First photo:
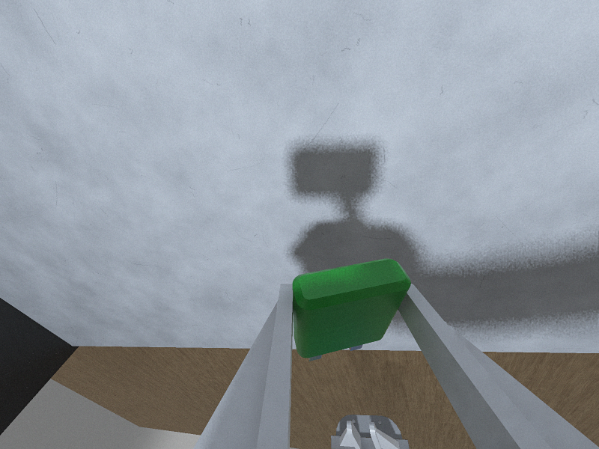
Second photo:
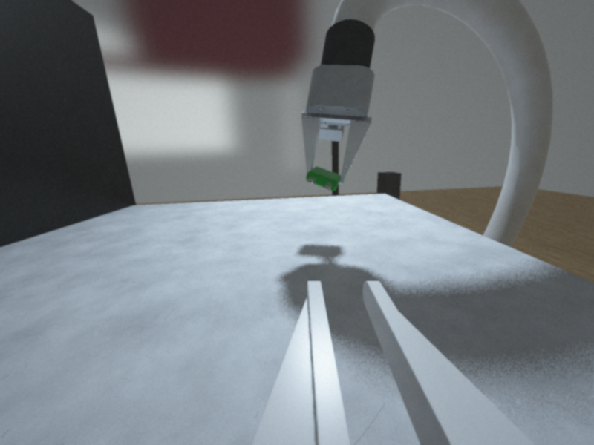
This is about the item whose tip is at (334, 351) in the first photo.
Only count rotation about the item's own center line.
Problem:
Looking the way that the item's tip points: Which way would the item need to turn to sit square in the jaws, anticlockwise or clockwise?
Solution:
clockwise
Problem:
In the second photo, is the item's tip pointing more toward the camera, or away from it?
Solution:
toward
